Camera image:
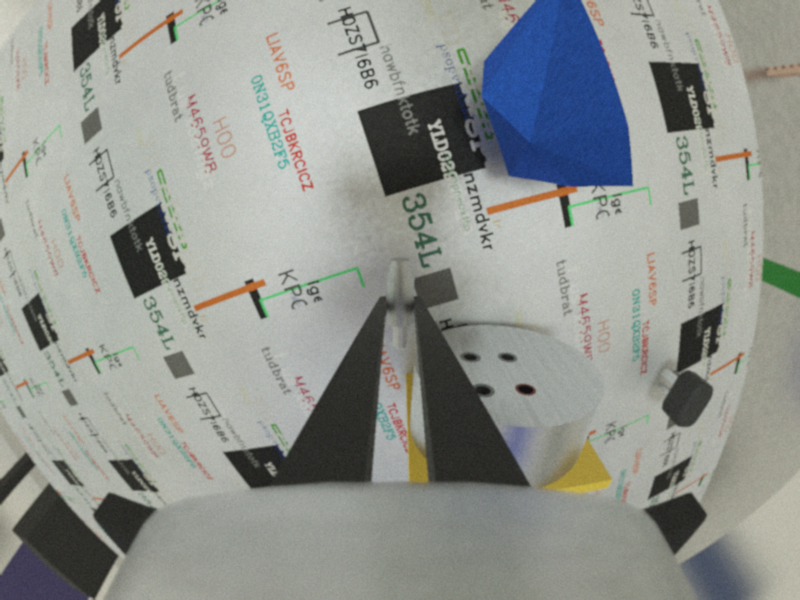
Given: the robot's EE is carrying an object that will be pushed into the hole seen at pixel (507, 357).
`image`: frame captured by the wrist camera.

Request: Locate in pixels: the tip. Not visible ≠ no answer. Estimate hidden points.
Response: [399, 346]
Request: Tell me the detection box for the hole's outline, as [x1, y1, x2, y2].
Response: [501, 354, 514, 360]
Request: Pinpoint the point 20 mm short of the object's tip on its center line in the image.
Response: [399, 299]
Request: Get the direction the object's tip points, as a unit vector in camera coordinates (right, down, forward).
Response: [0.00, 0.94, 0.34]
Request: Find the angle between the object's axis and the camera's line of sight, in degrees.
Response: 62
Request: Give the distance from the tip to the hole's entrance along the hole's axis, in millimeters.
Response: 6
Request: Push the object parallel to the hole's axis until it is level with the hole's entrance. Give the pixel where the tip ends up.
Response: [399, 359]
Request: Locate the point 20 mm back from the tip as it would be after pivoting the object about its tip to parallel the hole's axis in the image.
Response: [402, 299]
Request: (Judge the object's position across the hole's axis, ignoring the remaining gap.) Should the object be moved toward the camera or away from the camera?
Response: away from the camera
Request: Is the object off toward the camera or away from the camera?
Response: toward the camera
